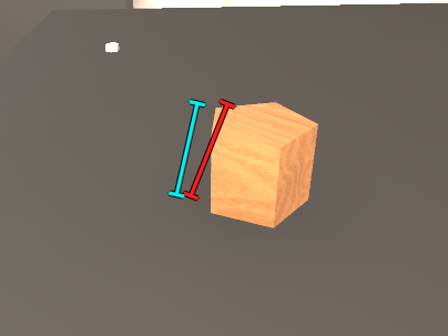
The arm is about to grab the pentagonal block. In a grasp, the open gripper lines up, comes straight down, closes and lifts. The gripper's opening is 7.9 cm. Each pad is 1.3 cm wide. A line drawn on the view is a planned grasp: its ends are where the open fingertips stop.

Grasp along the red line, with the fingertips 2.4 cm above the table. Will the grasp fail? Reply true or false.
false
